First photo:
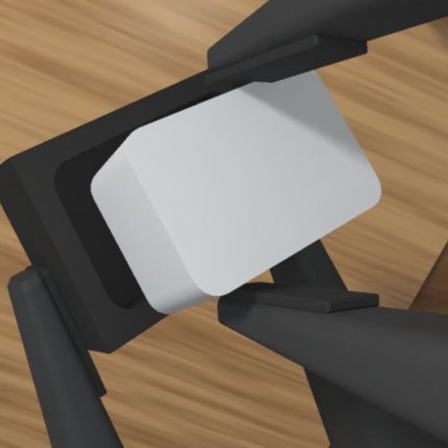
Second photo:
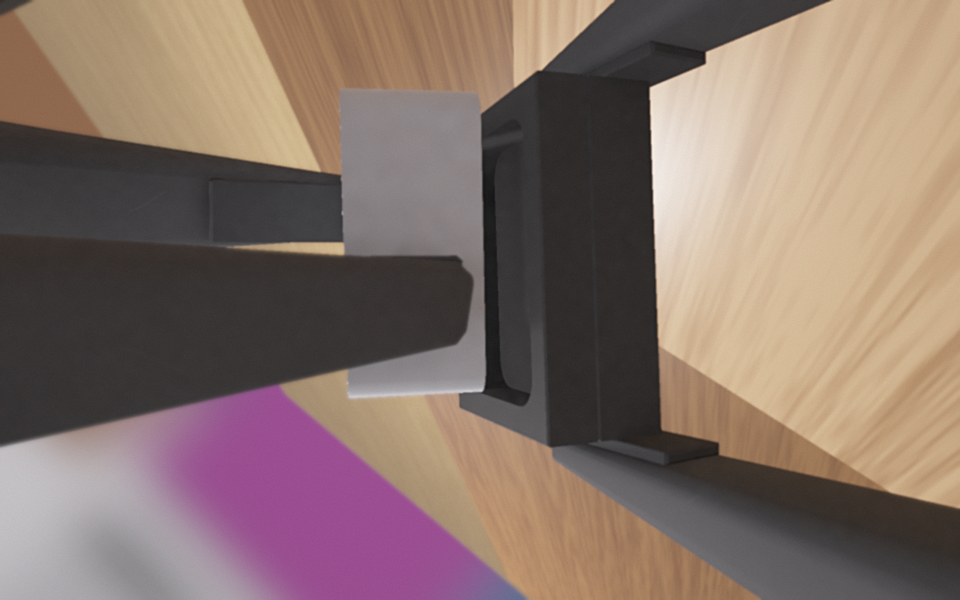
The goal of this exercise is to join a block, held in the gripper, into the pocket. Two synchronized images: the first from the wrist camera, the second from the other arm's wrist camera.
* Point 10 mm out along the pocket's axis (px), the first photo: (197, 187)
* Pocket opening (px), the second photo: (490, 266)
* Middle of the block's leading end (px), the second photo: (467, 245)
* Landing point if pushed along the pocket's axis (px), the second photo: (499, 245)
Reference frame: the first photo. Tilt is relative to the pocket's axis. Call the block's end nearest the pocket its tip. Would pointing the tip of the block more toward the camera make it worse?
No
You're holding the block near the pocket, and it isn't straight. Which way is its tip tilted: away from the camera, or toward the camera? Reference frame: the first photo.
away
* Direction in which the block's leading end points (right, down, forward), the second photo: [0.98, -0.03, 0.17]
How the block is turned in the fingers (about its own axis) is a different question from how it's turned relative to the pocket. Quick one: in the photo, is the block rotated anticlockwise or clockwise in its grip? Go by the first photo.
It's rotated anticlockwise in its grip.
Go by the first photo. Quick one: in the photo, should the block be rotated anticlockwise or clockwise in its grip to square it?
It should be rotated clockwise in its grip.
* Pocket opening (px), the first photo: (176, 193)
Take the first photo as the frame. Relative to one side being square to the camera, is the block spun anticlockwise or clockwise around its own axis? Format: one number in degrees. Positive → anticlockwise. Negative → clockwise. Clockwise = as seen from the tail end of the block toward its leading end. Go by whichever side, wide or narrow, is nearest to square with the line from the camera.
-6
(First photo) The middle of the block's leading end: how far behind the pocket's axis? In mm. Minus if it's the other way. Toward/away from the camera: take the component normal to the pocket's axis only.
5.0
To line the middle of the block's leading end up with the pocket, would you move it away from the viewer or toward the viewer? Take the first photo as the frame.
Toward
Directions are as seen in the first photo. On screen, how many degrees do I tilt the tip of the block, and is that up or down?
10°, up
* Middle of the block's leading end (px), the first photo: (213, 203)
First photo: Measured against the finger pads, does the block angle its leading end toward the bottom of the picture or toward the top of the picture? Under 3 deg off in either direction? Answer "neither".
Down
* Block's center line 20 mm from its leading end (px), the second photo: (363, 247)
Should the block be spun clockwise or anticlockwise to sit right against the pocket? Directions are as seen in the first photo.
anticlockwise
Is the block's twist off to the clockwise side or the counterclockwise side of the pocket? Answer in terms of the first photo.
clockwise
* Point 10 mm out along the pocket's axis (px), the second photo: (444, 267)
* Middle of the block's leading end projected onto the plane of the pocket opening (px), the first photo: (198, 206)
